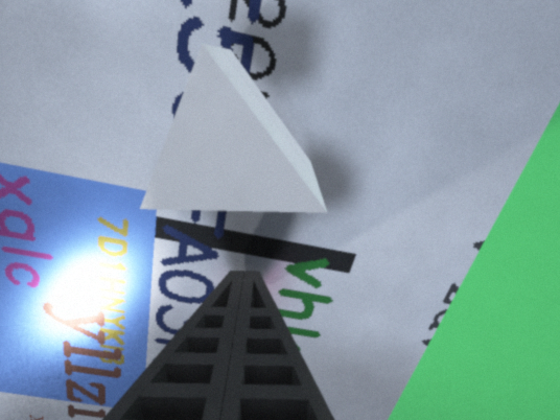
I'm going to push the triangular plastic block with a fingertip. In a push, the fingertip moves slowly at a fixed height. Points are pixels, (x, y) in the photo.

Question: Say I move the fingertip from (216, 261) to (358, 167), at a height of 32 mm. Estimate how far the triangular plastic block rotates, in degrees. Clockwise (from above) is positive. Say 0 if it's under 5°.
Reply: -31
